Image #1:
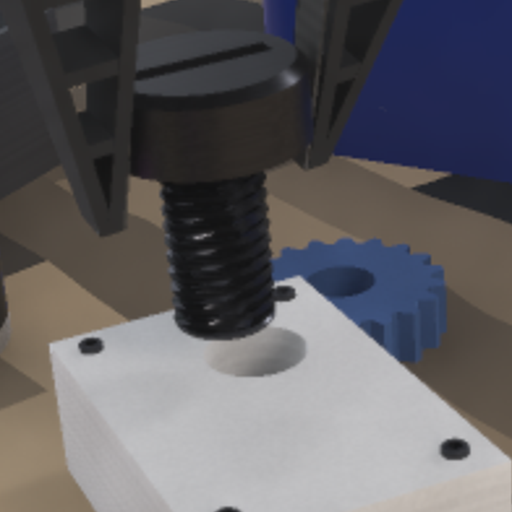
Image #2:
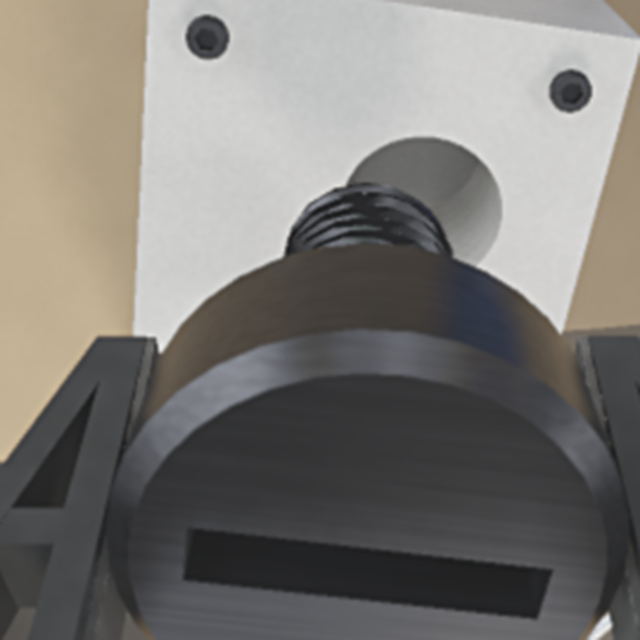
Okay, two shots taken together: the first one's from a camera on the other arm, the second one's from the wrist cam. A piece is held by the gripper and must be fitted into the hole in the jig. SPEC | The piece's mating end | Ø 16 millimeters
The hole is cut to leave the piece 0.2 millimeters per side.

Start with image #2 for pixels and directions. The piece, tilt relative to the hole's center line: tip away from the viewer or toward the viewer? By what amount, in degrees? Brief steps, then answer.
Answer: If it were straight, the piece would be seen about 26° from end-on
It's seen about 26° from end-on
Its back end leans 26 - 26 = 0°
Final answer: 0 degrees
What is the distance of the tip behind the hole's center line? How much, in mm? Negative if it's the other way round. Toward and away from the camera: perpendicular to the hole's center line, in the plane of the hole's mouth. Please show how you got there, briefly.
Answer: Image #2: tip at (367, 258), hole at (420, 214)
Image #1: tip at (225, 318), hole at (255, 351)
Let g be the gap along the axis, d the offset away from image #2's camera, and s the offset to the right in image #2
s ≈ -5.4 mm
In image #2 it looks 3.5 mm out along the axis: 0.4 g + 0.92 d + 0.06 s = 3.5
In image #1 it looks 5.4 mm out along the axis: 0.88 g - 0.4 d + 0.27 s = 5.4
Solving: g = 8.1 mm, d = 0.6 mm
Final answer: 0.6
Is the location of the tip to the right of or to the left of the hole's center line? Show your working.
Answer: Tip at (367, 258), hole at (420, 214)
Gap along the axis ≈ 8.1 mm
Pushed straight in, it lands at (367, 223)
Its miss has a component of 53.7 px to the left
Scale that way ≈ 10.02 px/mm
Offset = 53.7 / 10.02 = 5.4 mm
Final answer: Left
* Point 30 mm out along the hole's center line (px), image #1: (239, 175)
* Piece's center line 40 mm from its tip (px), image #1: (201, 70)
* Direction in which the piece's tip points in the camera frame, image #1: [0.12, 0.89, 0.45]
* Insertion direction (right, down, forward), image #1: [0.12, 0.89, 0.45]
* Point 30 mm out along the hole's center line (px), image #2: (439, 376)
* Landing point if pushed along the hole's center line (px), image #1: (229, 364)
